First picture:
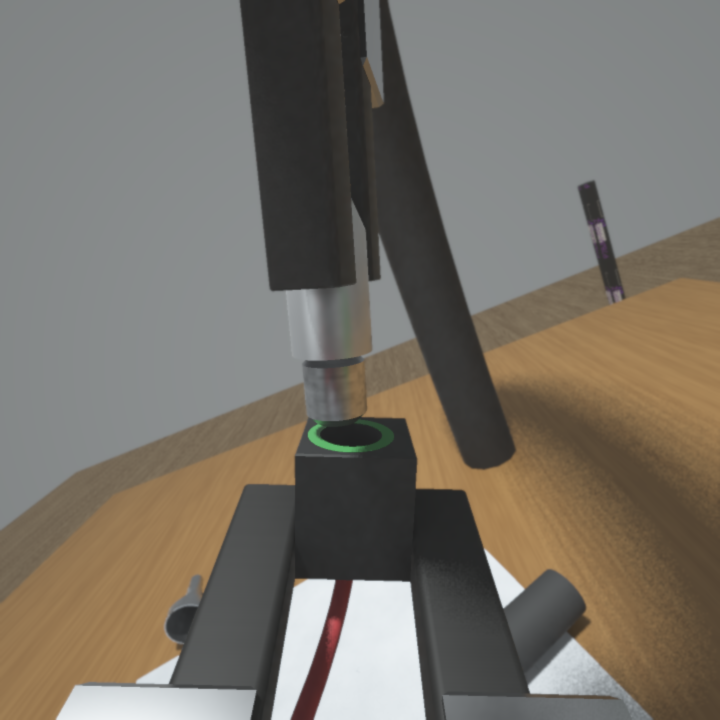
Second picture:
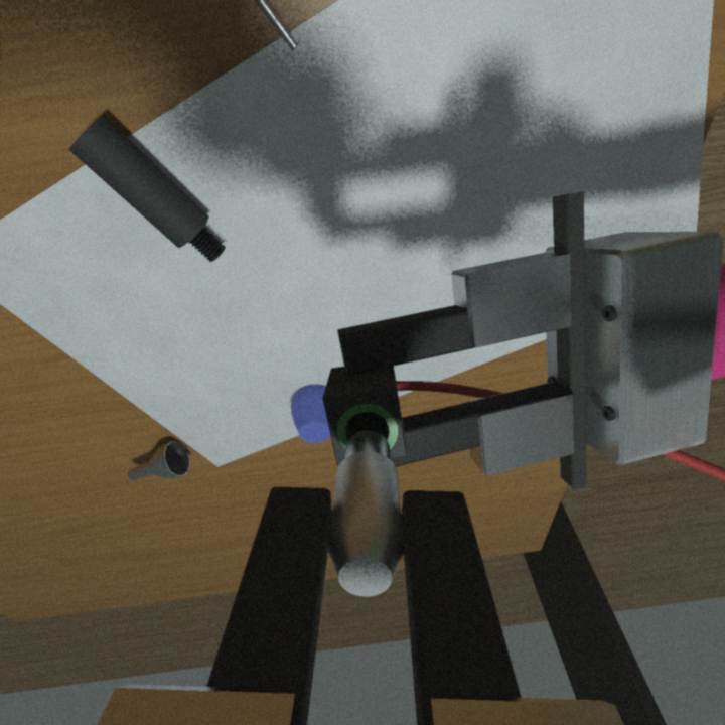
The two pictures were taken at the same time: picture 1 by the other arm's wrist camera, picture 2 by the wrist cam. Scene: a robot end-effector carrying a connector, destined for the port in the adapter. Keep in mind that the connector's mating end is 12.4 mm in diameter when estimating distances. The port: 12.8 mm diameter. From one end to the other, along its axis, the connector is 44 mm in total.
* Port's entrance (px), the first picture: [351, 434]
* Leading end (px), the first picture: [337, 419]
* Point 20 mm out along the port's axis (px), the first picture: [353, 338]
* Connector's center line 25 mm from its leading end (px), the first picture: [328, 296]
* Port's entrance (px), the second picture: [367, 431]
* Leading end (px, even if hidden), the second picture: [368, 445]
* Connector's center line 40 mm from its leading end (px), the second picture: [365, 561]
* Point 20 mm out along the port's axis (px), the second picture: [366, 469]
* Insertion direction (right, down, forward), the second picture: [0.03, -0.32, 0.95]
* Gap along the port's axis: 3.1 mm
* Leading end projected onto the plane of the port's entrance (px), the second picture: [368, 440]
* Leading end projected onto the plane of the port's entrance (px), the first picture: [337, 433]
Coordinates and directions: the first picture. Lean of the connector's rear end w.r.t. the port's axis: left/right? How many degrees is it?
Left, 5°
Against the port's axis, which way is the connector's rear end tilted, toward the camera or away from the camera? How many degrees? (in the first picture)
Away, 1°
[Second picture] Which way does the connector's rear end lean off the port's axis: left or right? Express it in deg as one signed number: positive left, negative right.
0
